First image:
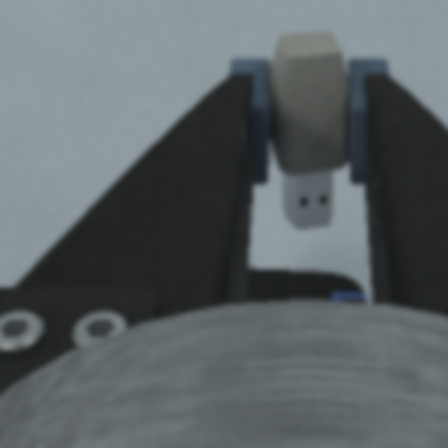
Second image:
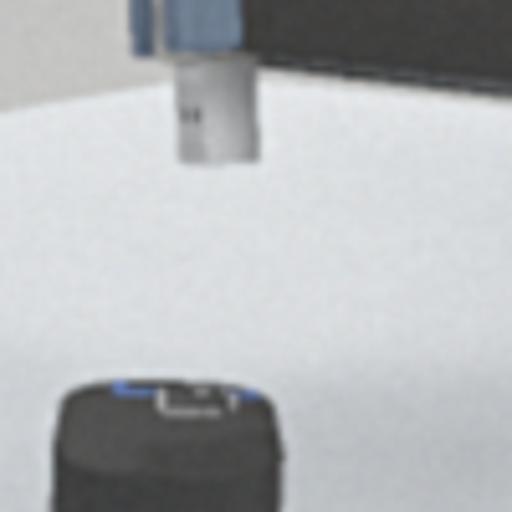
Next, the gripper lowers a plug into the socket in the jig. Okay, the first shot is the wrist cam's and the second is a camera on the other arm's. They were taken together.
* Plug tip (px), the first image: x=309, y=217
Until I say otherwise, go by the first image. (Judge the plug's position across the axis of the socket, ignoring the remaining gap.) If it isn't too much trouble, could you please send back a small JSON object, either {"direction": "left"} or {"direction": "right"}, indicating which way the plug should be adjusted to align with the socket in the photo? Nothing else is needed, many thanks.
{"direction": "left"}
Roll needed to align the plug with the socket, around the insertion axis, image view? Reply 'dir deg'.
cw 24
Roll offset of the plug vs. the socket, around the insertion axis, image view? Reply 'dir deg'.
ccw 24
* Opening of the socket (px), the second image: x=197, y=400
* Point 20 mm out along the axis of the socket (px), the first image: x=297, y=244
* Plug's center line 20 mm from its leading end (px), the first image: x=309, y=115
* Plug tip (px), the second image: x=221, y=163
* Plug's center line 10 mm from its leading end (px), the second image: x=217, y=77
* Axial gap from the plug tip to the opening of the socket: 28 mm
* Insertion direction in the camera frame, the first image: [0.12, 0.88, 0.47]
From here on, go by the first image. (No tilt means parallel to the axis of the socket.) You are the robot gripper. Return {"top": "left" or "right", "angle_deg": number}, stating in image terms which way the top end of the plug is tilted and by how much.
{"top": "right", "angle_deg": 7}
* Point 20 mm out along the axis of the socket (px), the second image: x=204, y=233
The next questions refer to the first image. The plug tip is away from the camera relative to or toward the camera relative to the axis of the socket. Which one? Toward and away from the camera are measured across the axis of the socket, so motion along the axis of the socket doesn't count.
Toward
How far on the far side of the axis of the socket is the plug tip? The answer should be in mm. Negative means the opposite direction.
-3
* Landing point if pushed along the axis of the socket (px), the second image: x=212, y=393
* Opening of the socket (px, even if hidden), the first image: x=310, y=328
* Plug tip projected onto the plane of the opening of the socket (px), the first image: x=326, y=336
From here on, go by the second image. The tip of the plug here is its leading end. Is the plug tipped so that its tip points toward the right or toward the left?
Its tip points toward the right.
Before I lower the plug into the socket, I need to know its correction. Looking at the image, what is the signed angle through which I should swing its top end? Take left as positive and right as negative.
-5°
